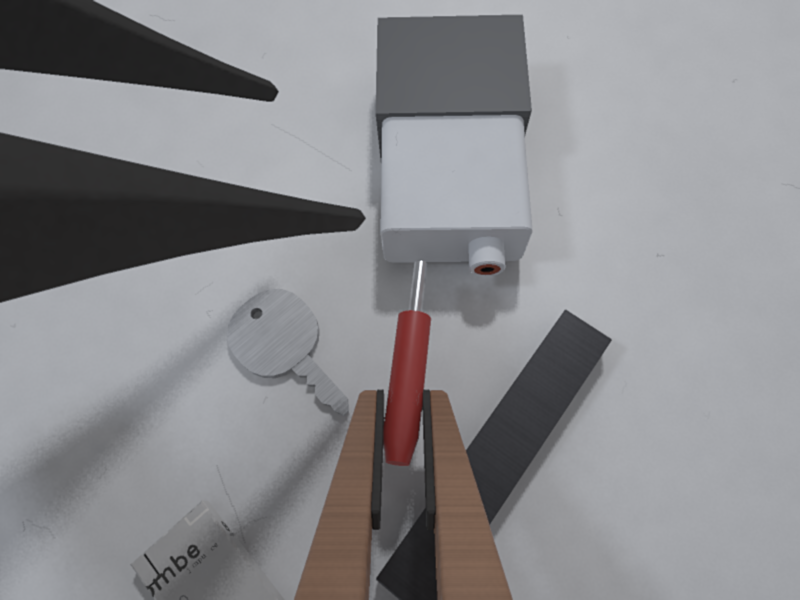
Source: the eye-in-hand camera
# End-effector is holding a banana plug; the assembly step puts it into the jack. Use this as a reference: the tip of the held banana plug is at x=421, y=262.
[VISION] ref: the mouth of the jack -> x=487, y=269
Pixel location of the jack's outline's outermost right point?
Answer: x=494, y=269
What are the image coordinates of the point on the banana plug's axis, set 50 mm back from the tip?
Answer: x=401, y=428
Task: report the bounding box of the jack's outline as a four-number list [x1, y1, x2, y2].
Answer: [480, 266, 494, 272]
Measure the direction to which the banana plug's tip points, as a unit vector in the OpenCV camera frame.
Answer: [0.12, -0.91, 0.41]
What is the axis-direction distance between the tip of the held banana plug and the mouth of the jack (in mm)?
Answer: 0.3 mm
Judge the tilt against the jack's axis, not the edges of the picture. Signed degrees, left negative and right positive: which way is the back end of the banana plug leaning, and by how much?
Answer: -6.1°
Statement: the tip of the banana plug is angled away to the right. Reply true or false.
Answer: true
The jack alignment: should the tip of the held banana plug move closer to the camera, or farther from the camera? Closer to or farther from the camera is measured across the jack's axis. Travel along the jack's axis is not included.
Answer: farther
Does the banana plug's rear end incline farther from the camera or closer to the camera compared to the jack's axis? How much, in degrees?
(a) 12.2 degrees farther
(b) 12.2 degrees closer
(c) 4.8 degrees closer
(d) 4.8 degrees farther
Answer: c
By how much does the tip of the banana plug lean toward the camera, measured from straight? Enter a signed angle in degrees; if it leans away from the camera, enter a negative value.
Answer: -4.8°
